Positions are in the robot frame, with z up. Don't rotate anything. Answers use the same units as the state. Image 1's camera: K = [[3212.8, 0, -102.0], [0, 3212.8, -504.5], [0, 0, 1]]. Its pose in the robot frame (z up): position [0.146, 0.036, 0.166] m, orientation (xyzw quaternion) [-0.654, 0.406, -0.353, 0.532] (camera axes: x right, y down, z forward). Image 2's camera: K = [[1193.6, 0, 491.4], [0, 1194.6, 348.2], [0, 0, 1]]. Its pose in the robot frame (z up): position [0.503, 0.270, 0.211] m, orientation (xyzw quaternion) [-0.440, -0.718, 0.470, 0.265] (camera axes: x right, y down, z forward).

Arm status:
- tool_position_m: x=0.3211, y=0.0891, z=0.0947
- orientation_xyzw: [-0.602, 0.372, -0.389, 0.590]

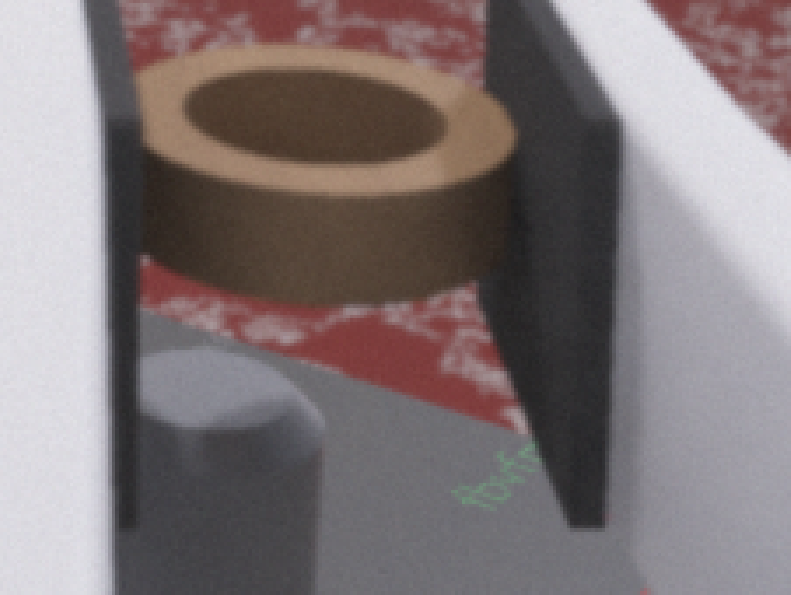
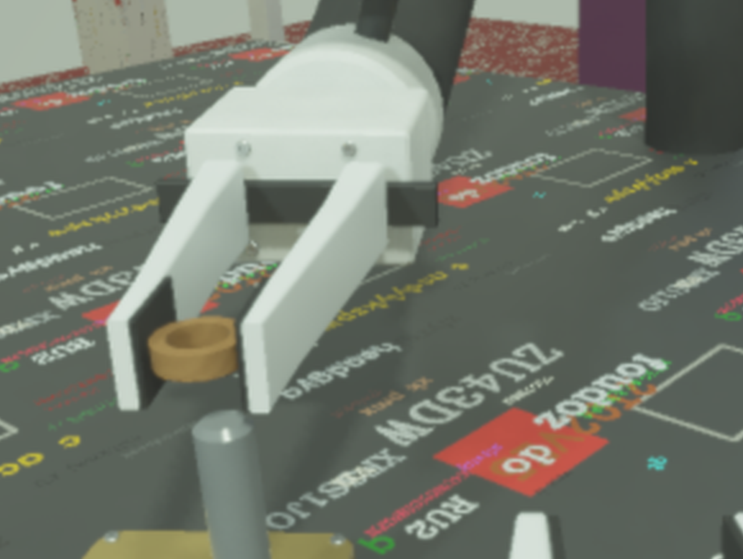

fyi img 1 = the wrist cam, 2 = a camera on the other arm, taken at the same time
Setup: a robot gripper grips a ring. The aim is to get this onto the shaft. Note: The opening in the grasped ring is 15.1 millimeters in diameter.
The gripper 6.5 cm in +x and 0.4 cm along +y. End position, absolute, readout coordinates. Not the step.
x=0.3861, y=0.0931, z=0.0947
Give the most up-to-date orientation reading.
[-0.602, 0.372, -0.389, 0.590]
